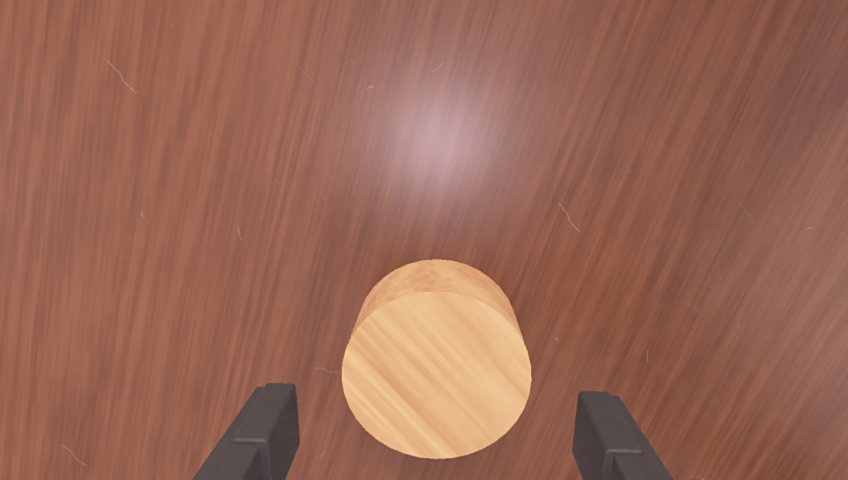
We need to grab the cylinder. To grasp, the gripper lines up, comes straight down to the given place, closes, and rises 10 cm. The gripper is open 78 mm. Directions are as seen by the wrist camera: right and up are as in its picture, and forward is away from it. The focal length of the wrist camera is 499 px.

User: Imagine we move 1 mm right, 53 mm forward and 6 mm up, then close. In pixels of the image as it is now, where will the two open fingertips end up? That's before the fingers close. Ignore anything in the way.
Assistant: (336, 353) and (537, 357)

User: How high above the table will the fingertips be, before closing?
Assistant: 18 mm

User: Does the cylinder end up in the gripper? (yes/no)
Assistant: yes

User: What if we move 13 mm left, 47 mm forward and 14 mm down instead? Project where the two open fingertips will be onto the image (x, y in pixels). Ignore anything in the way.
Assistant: (295, 408) and (502, 414)

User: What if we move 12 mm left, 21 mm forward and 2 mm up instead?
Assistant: (278, 385) and (517, 391)
